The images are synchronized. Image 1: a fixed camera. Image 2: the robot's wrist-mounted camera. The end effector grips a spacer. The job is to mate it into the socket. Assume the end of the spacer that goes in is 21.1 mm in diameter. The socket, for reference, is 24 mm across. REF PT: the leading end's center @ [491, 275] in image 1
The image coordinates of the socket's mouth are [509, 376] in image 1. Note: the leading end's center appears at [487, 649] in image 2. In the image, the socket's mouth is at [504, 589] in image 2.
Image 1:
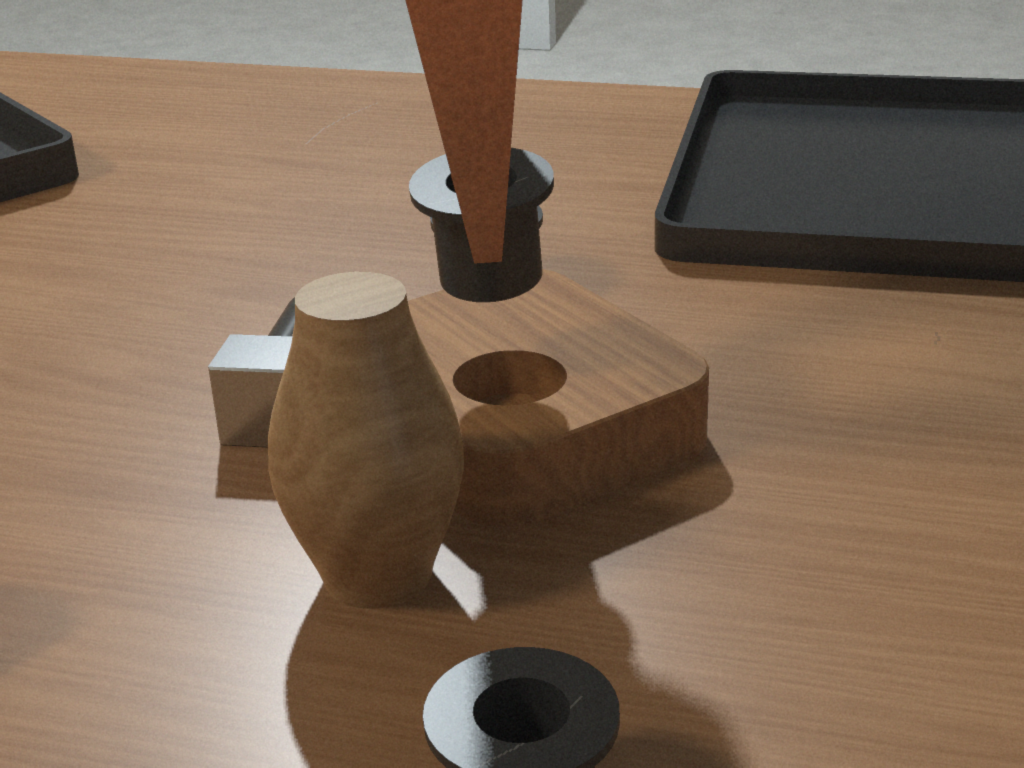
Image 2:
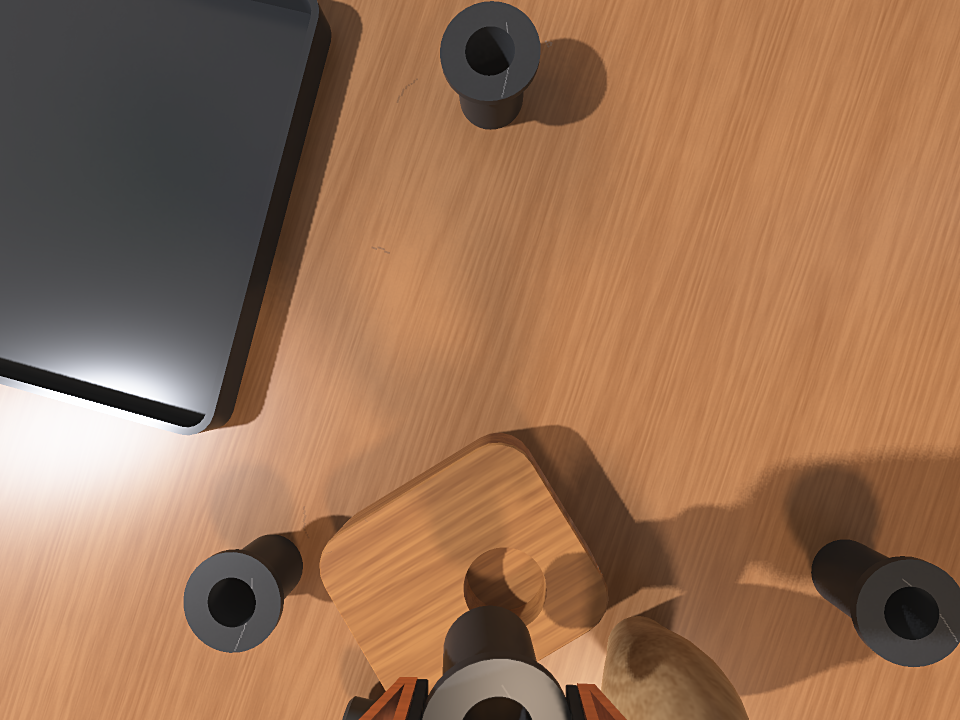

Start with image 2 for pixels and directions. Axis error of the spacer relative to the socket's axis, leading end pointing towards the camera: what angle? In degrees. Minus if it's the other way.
3
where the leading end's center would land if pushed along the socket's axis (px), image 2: [489, 598]
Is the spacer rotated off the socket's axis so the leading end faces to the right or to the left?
left
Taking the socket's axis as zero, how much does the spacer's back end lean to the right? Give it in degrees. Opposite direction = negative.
6
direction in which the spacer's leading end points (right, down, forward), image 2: [-0.06, -0.04, 1.00]
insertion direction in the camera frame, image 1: [0.04, 0.87, 0.48]
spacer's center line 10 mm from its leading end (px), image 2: [491, 682]
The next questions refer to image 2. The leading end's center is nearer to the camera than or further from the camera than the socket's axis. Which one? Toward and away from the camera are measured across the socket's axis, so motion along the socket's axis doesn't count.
further
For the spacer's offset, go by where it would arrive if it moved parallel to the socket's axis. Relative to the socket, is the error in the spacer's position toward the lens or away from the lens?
Away from the lens
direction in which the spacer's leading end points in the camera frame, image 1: [0.08, 0.82, 0.57]
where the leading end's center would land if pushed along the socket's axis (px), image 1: [495, 367]
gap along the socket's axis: 21.6 mm
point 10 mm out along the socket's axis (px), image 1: [507, 334]
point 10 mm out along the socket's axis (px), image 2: [505, 609]
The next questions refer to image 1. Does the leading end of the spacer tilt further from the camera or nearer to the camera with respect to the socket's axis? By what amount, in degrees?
6° further
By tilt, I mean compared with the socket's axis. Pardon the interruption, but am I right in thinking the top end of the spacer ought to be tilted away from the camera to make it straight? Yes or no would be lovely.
Yes
